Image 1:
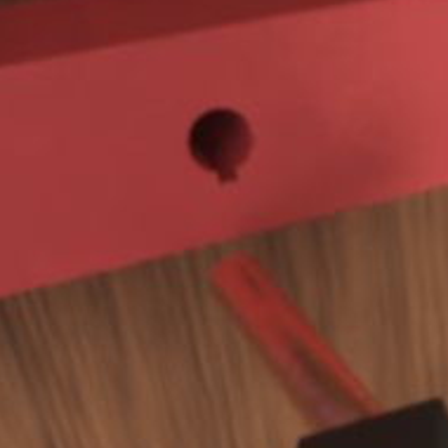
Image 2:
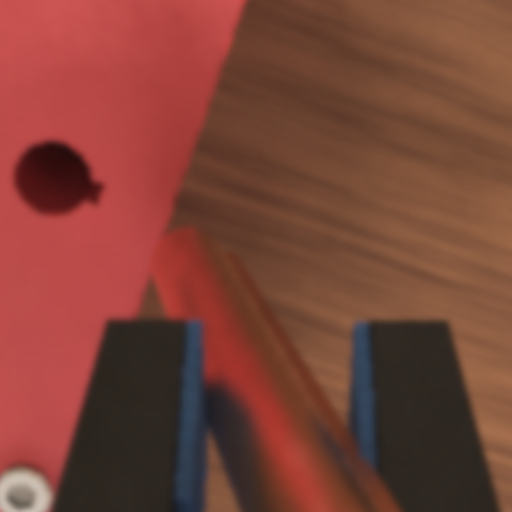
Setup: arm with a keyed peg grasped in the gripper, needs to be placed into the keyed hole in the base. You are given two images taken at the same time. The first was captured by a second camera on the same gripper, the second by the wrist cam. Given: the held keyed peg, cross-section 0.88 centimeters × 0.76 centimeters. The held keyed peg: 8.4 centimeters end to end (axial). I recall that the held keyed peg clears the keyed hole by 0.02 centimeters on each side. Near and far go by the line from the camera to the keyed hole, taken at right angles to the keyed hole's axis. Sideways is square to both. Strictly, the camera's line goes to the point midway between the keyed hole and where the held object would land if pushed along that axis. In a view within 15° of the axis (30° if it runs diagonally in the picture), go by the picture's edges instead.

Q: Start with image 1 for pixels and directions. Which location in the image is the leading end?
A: [235, 279]

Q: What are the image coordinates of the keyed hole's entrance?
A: [221, 141]

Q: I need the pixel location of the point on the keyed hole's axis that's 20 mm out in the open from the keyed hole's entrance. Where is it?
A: [269, 197]

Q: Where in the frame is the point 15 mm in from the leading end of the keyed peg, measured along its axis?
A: [286, 343]

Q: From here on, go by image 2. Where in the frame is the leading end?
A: [187, 262]

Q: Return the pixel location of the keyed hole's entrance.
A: [52, 178]

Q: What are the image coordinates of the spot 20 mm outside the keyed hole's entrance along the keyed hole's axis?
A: [18, 231]

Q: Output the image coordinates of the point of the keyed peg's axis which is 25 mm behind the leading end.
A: [220, 331]

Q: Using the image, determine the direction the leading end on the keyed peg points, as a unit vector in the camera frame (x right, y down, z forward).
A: [-0.20, -0.23, 0.95]

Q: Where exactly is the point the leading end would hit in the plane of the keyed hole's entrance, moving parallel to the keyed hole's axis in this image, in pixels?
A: [190, 249]

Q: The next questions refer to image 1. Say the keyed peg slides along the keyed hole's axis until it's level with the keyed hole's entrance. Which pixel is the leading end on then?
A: [226, 264]

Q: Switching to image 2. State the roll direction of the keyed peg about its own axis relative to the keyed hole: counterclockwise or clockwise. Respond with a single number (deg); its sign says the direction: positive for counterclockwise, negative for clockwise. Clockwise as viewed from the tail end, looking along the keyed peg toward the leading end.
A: 19.1

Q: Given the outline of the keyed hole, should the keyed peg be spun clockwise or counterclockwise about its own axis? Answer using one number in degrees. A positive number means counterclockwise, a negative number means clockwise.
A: -19.1

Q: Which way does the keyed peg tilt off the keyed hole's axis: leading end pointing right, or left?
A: left

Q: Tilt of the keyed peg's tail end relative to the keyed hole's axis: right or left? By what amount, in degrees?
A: 8.2° right

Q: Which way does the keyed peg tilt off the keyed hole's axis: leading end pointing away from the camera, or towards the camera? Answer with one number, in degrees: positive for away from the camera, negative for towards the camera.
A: 7.1

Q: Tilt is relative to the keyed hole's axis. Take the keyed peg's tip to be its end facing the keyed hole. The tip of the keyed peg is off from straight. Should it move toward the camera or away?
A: toward

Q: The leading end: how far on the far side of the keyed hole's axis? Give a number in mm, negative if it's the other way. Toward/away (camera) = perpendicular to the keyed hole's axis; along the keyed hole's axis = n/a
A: 1.4

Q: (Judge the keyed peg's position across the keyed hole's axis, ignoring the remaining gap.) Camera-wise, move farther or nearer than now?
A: Nearer

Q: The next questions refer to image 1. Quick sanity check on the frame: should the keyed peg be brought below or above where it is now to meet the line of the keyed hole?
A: Above
